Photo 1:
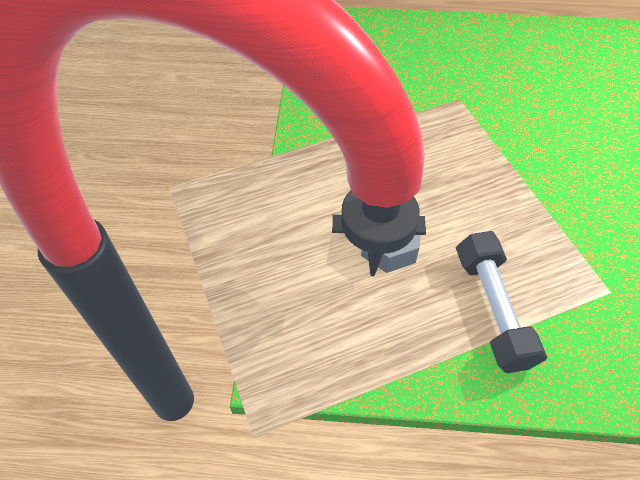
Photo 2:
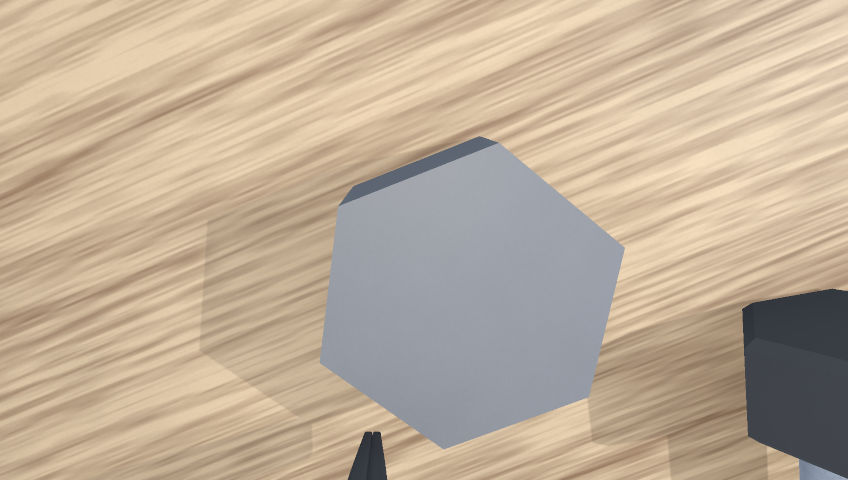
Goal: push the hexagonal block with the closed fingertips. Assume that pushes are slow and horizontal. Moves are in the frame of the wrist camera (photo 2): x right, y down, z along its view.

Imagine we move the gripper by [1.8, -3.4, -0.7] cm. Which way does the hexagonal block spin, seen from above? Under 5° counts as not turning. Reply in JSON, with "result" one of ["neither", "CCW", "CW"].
{"result": "neither"}

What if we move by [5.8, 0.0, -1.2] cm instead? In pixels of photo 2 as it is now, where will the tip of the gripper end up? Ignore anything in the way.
[569, 466]

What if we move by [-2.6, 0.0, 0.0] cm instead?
[289, 450]
